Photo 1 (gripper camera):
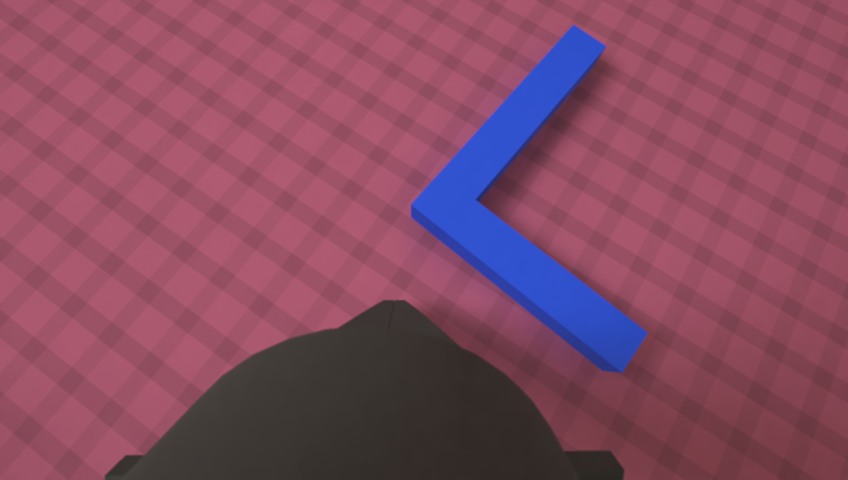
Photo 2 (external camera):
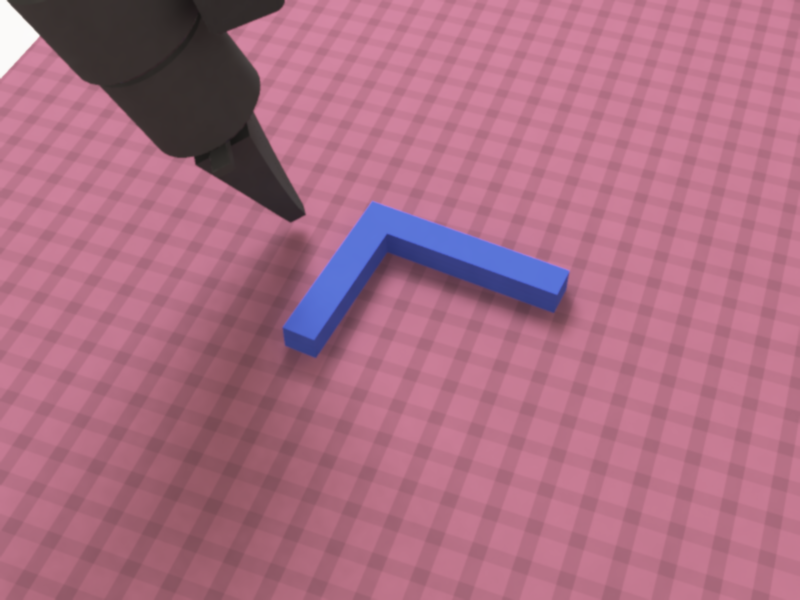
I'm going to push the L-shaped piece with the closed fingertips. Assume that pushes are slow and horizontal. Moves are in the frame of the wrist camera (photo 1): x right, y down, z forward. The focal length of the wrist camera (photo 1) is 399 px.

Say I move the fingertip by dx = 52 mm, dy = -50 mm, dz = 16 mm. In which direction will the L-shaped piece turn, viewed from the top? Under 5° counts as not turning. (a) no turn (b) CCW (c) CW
a

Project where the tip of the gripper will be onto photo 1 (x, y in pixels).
(512, 195)
